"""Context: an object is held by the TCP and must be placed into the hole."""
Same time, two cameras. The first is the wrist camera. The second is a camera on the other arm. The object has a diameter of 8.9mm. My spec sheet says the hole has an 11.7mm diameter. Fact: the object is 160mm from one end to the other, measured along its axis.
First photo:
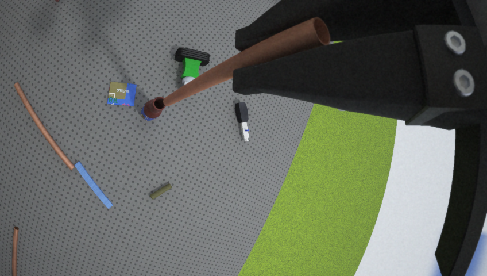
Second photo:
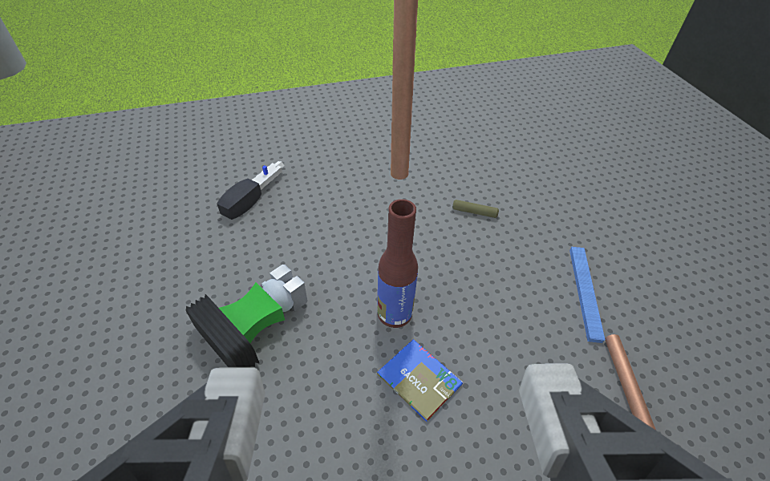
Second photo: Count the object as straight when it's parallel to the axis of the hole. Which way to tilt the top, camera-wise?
Toward the camera.
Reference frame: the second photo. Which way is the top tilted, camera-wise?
Away from the camera.
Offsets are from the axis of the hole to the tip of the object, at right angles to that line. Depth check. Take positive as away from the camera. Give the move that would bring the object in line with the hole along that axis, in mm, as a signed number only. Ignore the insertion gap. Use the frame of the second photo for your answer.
-3.2
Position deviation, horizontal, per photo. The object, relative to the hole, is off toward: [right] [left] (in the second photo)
Left
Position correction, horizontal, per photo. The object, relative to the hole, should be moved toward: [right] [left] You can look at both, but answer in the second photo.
Right
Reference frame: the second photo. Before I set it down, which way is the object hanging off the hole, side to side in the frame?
Left
